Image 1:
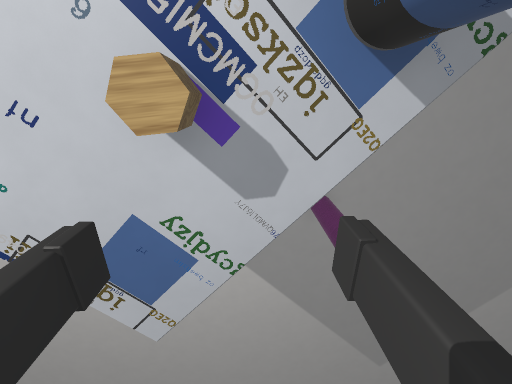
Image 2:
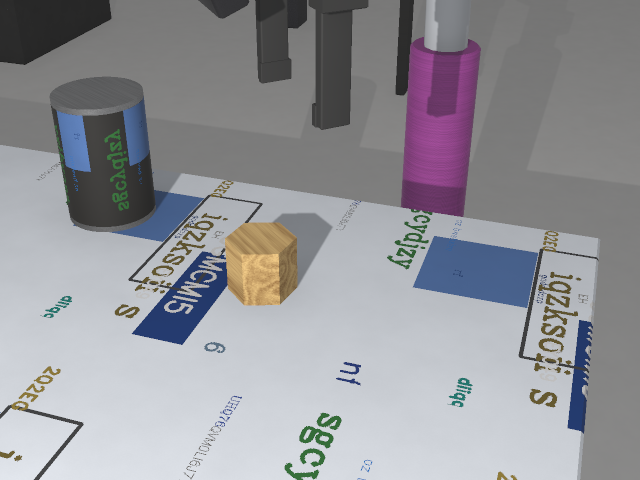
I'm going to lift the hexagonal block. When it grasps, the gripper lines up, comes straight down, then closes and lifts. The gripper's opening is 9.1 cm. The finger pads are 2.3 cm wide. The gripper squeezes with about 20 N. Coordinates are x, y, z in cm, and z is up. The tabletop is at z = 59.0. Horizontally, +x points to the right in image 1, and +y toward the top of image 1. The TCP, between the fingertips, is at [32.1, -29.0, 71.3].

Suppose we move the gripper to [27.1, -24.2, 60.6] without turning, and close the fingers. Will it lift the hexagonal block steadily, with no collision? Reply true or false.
true
